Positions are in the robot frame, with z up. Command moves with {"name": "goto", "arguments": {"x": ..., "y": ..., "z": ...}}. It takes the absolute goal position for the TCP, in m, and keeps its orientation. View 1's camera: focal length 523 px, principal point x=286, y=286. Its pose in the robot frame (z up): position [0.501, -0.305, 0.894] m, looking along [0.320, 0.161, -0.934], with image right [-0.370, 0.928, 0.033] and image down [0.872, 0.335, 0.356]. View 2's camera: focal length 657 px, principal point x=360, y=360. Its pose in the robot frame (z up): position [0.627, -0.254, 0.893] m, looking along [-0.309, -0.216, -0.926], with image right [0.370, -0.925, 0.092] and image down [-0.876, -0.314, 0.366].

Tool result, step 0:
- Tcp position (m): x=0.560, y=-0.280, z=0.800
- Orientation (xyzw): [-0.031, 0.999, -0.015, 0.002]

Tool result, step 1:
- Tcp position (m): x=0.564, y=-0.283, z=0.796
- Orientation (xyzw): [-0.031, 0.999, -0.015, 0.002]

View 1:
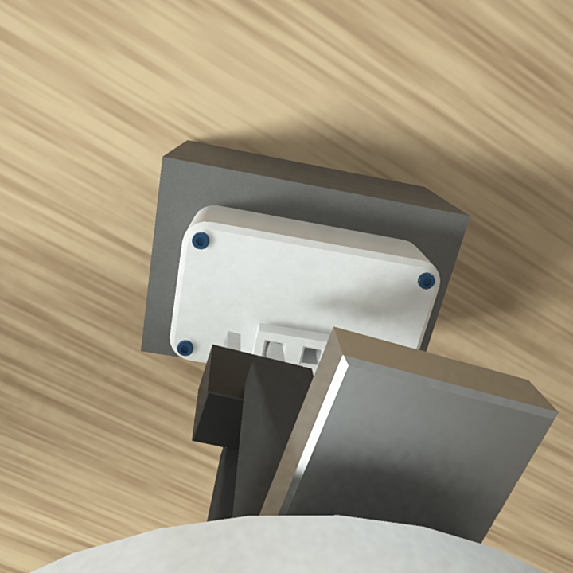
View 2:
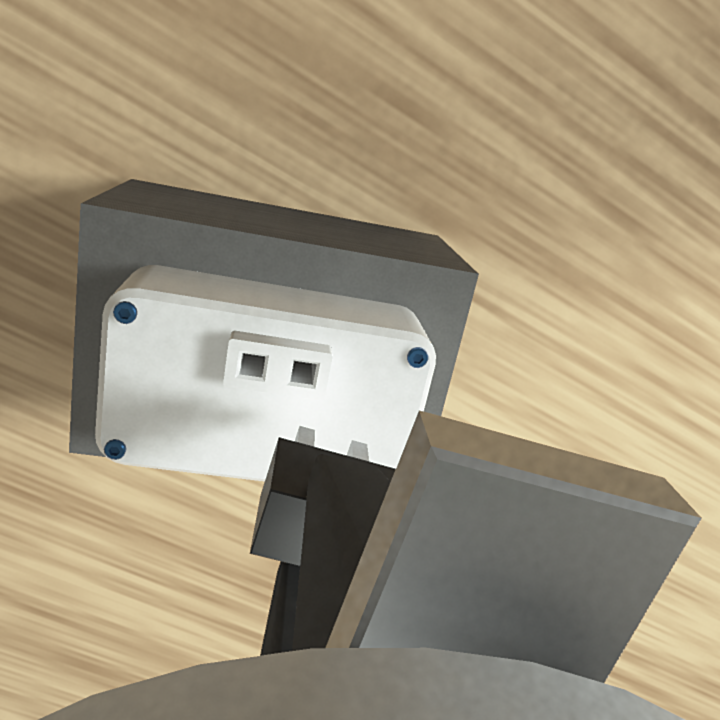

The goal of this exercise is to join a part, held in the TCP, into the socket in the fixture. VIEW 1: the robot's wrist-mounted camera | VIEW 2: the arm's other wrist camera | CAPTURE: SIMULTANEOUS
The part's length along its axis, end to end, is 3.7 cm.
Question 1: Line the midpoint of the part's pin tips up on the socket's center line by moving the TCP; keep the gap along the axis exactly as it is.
{"name": "goto", "arguments": {"x": 0.570, "y": -0.268, "z": 0.796}}
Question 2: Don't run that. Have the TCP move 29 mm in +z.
{"name": "goto", "arguments": {"x": 0.564, "y": -0.283, "z": 0.825}}
